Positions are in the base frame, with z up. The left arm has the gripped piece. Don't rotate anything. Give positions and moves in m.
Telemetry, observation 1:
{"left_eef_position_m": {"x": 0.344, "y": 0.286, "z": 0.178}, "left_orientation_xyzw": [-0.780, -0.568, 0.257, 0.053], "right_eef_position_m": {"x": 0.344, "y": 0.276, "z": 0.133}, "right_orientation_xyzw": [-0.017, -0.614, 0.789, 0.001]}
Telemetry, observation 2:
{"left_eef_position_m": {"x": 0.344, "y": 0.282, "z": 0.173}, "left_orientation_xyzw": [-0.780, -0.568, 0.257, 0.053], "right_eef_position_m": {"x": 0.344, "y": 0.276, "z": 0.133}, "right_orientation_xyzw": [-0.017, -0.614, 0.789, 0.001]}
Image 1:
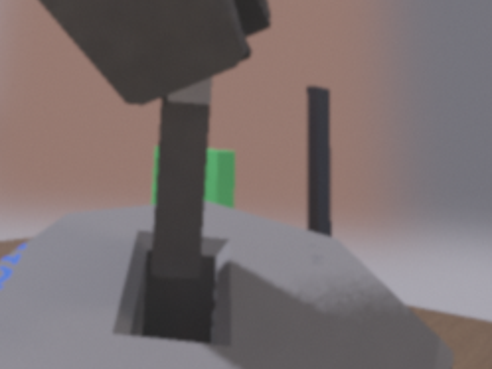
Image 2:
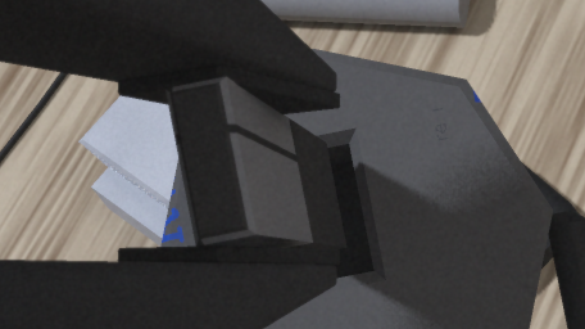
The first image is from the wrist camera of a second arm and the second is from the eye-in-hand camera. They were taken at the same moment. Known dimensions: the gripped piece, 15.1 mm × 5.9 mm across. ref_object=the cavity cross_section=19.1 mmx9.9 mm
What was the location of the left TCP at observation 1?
{"x": 0.344, "y": 0.286, "z": 0.178}
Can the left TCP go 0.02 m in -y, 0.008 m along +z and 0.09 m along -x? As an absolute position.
{"x": 0.254, "y": 0.262, "z": 0.181}
